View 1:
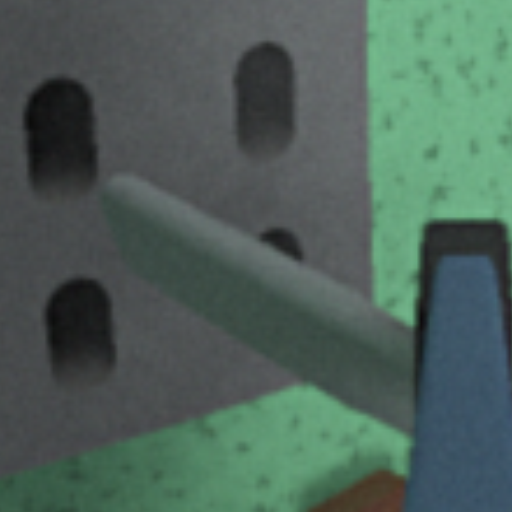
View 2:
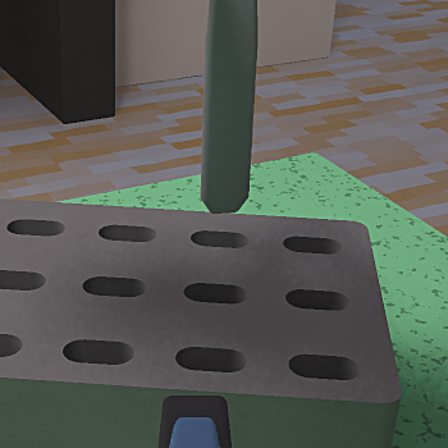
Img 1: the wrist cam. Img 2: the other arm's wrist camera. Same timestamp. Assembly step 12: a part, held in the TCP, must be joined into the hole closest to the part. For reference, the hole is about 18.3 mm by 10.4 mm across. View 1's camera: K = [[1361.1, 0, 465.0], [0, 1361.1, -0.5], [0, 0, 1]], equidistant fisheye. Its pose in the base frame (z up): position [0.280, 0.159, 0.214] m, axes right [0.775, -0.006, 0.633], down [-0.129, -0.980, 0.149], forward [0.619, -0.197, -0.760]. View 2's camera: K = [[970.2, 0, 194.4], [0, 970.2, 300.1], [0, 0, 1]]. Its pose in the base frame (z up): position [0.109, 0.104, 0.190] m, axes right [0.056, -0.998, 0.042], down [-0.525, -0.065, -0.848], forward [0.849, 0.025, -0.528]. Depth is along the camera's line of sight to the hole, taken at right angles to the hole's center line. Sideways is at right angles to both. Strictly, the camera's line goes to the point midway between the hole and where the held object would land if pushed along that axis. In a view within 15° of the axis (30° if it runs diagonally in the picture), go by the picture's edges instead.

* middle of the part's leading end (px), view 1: (117,216)
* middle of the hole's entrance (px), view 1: (61,142)
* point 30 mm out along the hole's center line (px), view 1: (160,203)
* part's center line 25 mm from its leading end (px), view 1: (225,279)
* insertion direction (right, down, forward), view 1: [-0.63, -0.15, 0.76]
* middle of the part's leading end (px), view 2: (224,210)
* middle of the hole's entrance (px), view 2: (215,293)
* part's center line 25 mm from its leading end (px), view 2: (228,120)
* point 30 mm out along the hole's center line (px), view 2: (221,198)
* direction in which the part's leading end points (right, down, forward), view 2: [-0.02, 0.86, 0.51]
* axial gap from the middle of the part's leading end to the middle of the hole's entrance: 28.8 mm
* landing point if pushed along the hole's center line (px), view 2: (218,302)
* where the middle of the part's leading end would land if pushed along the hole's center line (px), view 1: (27,155)
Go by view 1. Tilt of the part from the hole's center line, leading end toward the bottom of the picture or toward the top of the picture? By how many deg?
1° down
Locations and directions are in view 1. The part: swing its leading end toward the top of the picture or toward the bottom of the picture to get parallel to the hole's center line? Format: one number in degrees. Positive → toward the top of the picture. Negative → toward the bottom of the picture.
1
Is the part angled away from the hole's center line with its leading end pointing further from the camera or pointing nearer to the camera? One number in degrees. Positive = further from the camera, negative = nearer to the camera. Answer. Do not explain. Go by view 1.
0
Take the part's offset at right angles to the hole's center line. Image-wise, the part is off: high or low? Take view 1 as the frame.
Low
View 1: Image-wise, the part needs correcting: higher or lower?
Higher
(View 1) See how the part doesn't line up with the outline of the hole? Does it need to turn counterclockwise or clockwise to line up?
clockwise
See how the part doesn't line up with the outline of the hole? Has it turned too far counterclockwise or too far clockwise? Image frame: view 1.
counterclockwise
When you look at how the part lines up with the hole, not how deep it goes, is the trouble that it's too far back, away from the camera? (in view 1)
No
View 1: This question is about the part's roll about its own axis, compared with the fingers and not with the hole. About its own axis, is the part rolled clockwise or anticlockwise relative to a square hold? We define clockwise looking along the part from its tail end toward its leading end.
anticlockwise
